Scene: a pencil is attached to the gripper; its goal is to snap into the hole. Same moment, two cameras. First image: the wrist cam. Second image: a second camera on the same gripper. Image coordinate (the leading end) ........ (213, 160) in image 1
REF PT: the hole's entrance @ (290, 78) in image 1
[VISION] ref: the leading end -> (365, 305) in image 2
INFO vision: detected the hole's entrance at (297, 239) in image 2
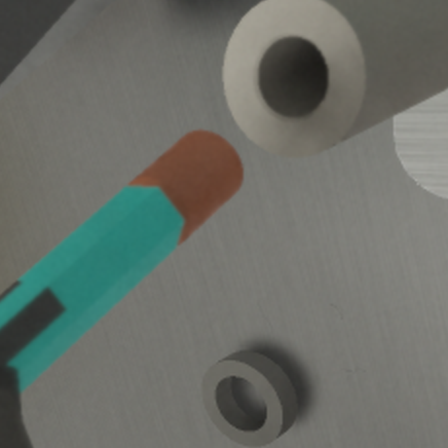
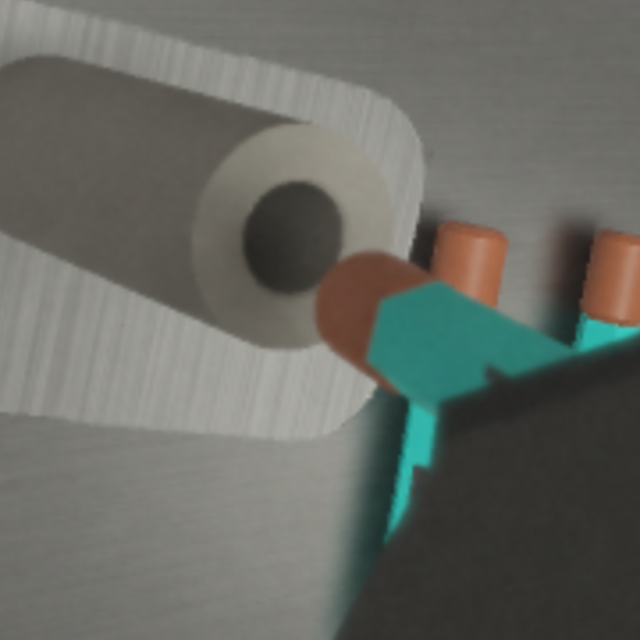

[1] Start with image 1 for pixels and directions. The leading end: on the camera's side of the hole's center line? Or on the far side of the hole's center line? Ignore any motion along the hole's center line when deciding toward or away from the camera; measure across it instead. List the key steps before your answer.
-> Image 1: leading end at (213, 160), hole at (290, 78)
Image 2: leading end at (365, 305), hole at (297, 239)
Let g be the gap along the axis, d the offset away from image 1's camera, and s the offset downward in image 1
s ≈ 5.4 mm
In image 1 it looks 10.6 mm out along the axis: 0.59 g + 0.81 d - 0.03 s = 10.6
In image 2 it looks 6.7 mm out along the axis: 0.54 g - 0.39 d - 0.74 s = 6.7
Solving: g = 19.3 mm, d = -0.7 mm
Answer: Camera's side
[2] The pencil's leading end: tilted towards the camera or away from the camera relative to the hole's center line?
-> Towards
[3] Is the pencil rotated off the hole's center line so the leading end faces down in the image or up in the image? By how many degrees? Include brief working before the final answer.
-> Leading end at (213, 160)
30 mm back along its center line: (54, 303)
If it were straight, that would be at (33, 245)
The difference has a component of 63.2 px down in the image
At about 9.3 px/mm, that's 63.2 / 9.3 = 6.8 mm
Its rear end leans asin(6.8 / 30) = 13° that way, so its leading end points up in the image
Answer: 13° up
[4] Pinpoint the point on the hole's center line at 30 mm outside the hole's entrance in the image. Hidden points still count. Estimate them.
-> (132, 146)
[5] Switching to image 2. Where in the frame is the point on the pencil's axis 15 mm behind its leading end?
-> (436, 347)
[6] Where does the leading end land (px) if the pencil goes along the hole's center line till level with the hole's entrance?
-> (244, 258)
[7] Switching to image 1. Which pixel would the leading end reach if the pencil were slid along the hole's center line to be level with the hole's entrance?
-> (309, 116)
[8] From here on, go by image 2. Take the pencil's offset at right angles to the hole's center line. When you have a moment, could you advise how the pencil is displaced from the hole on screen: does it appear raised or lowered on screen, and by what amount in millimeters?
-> Lowered, 3.2 mm
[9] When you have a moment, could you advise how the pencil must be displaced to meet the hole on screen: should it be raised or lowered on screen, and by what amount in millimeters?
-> Raised, 3.2 mm
